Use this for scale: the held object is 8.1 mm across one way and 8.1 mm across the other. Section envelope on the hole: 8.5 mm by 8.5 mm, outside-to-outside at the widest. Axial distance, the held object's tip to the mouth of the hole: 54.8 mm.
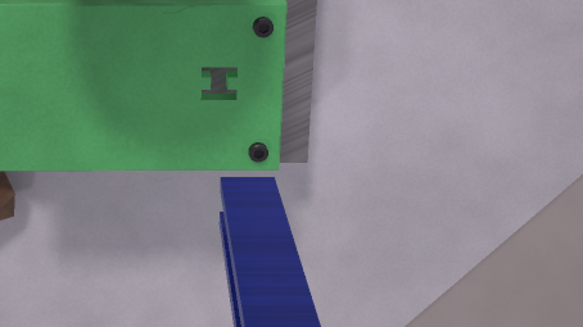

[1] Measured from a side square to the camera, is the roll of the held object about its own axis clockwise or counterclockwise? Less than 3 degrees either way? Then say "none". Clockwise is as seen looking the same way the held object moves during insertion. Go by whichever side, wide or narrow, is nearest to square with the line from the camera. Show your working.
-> Across its tip, its midline runs from [219, 201] to [273, 201]
Square to the camera, that would run from [220, 206] to [272, 195]
So it's rolled about 13° clockwise
Answer: clockwise
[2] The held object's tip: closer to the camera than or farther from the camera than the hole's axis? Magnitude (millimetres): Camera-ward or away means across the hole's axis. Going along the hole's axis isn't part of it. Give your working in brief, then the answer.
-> Tip at [246, 201], hole at [219, 83]
Gap along the axis ≈ 54.8 mm
Pushed straight in, it lands at [214, 60]
Its miss has a component of 23.5 px closer to the camera
Scale that way ≈ 3.95 px/mm
Offset = 23.5 / 3.95 = 5.9 mm
Answer: 5.9 mm closer
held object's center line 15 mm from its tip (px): [262, 272]
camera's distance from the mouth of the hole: 15.3 cm
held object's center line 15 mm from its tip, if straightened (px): [262, 271]
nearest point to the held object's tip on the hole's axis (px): [253, 234]
